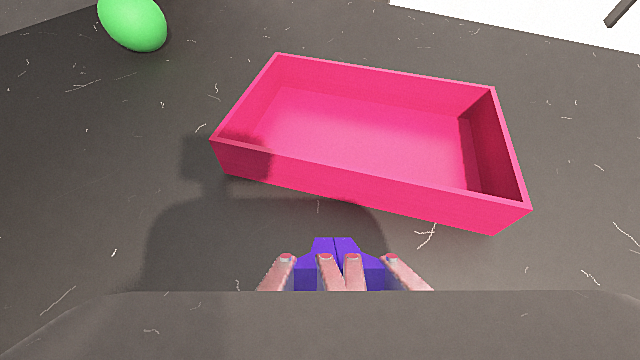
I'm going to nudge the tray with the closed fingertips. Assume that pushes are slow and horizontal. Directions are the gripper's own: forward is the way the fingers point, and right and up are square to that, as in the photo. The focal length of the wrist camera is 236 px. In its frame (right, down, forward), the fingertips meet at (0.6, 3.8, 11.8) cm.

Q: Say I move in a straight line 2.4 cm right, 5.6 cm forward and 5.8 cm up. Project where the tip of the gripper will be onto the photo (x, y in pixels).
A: (362, 141)

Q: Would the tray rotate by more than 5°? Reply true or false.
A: false

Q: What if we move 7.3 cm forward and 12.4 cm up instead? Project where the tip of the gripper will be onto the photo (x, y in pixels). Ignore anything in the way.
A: (328, 49)

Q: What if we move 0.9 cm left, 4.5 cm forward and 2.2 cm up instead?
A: (314, 194)
